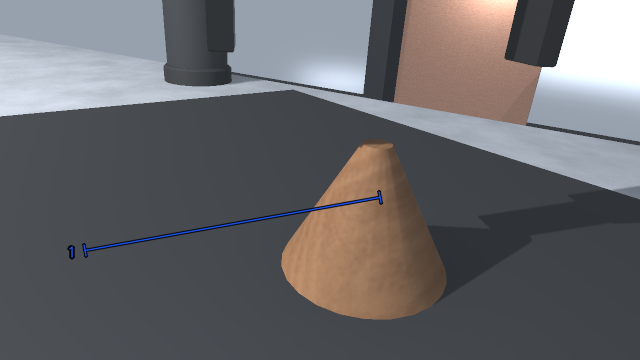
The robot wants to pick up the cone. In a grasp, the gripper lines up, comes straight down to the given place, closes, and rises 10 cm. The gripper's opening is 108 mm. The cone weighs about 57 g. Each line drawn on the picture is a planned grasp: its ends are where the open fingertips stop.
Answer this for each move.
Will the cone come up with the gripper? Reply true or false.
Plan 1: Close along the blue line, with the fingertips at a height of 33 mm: false
